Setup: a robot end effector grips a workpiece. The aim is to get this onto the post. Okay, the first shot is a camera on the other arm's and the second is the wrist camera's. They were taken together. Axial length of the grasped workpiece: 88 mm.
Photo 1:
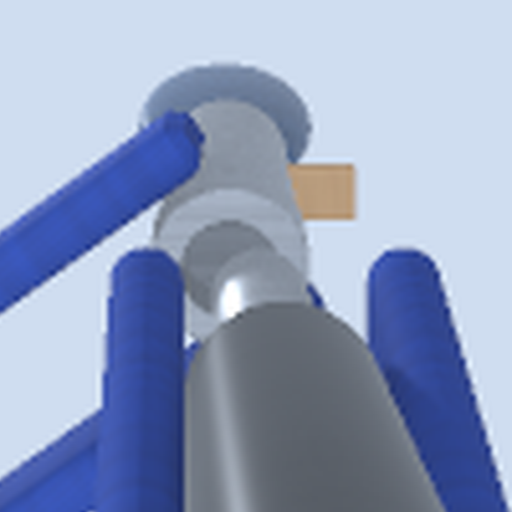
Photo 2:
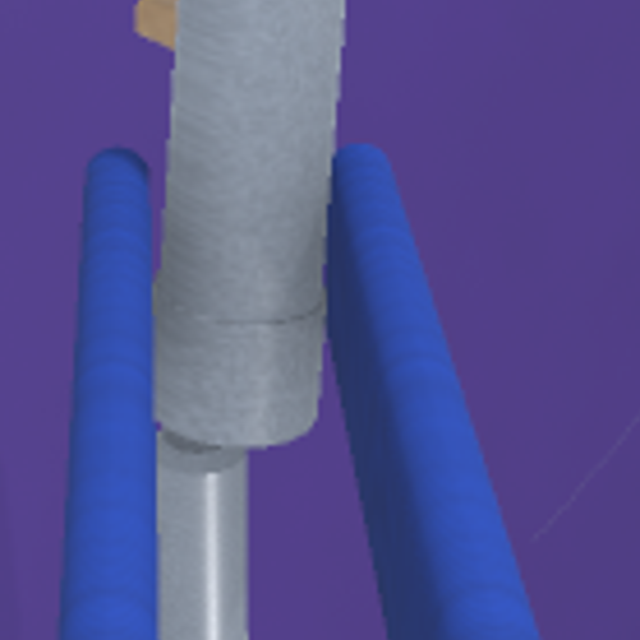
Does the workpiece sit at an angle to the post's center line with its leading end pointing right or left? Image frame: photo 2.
Left
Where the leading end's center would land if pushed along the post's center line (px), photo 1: (230, 274)
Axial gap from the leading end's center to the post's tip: 3.0 mm
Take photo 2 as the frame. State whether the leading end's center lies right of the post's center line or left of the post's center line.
Right
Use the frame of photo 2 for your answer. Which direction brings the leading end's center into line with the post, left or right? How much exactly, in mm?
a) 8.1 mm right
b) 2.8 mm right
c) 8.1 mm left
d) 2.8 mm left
d
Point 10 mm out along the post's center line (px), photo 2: (195, 324)
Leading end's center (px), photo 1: (230, 269)
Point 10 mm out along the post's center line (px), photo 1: (255, 276)
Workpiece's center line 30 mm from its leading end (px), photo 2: (257, 50)
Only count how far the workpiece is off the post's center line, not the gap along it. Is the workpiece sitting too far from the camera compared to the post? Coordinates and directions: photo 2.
No
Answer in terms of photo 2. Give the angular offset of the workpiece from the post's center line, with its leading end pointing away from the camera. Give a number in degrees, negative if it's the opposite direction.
-5
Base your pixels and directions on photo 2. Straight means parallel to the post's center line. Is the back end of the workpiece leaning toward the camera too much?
No
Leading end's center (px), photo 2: (231, 408)
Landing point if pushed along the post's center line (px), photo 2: (231, 440)
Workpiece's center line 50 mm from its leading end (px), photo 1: (226, 149)
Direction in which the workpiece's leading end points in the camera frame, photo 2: [-0.06, 0.97, 0.23]
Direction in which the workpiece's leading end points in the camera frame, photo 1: [-0.01, 0.12, -0.99]
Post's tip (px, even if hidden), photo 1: (259, 294)
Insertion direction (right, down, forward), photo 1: [0.00, 0.01, -1.00]
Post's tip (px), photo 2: (197, 434)
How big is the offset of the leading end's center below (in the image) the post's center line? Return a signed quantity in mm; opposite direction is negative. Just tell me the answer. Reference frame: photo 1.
-1.7
